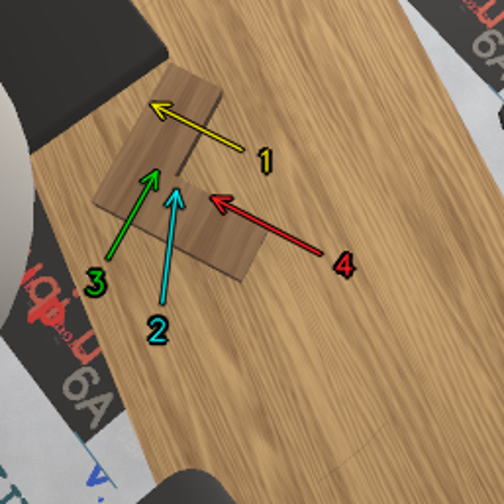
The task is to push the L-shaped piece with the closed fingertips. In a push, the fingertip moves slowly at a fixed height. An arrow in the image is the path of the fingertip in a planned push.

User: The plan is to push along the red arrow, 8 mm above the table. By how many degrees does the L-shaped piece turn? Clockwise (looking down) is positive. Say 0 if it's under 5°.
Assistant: 0
